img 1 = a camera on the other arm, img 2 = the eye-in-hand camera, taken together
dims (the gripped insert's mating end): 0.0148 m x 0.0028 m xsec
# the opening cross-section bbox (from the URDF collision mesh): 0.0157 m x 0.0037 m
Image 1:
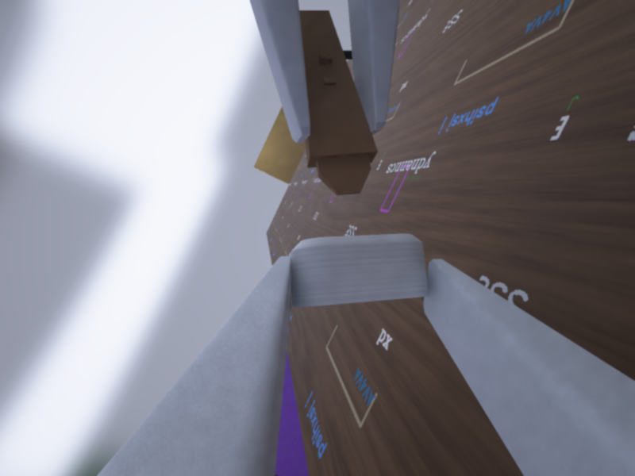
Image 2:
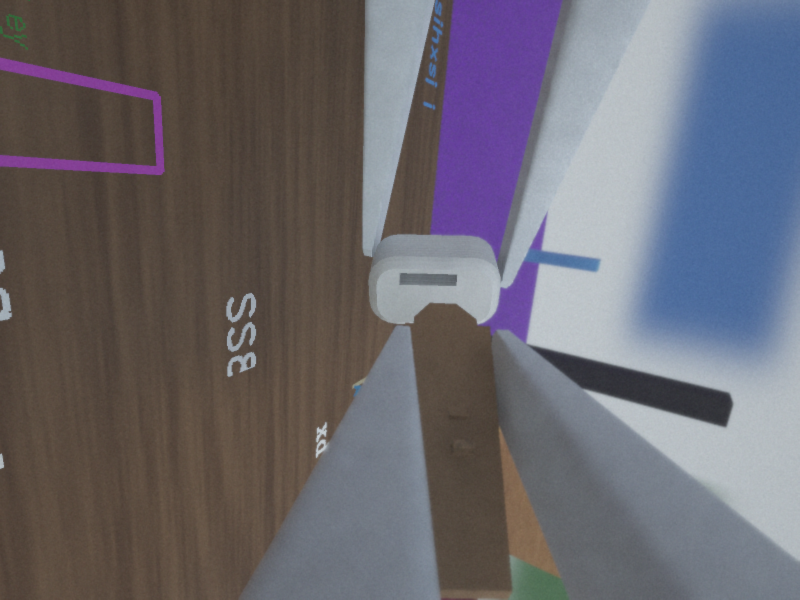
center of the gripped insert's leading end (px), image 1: [348, 193]
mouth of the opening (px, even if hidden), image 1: [366, 237]
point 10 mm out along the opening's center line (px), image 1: [362, 201]
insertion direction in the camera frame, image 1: [0.08, 0.98, -0.16]
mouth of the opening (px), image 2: [427, 279]
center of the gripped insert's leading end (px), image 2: [442, 305]
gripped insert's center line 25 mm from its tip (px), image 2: [451, 383]
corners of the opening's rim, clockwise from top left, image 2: [399, 273], [457, 274], [456, 286], [399, 284]
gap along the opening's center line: 12.4 mm
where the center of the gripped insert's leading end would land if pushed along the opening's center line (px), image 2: [441, 280]
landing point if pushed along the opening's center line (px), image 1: [353, 237]
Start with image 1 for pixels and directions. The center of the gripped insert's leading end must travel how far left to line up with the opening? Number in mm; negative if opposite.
-3.6
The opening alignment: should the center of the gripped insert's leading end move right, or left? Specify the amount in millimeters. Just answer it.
3.6 mm right
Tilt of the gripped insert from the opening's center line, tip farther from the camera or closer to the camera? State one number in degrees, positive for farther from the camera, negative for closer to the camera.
-6
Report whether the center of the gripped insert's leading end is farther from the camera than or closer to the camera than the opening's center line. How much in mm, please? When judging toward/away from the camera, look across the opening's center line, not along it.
1.1 mm closer
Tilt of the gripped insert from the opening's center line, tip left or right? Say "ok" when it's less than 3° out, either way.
right
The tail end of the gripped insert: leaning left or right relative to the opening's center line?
left
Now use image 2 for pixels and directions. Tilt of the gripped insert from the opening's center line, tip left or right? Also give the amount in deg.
3° left
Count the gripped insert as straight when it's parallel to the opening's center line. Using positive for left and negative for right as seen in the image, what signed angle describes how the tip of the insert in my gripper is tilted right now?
3°
